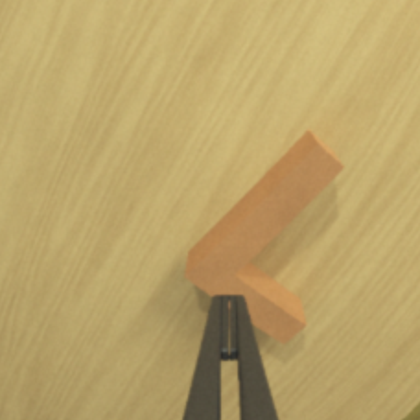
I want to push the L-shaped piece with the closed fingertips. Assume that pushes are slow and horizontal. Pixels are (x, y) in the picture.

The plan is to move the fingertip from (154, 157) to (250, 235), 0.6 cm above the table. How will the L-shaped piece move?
It slides along with almost no turn.
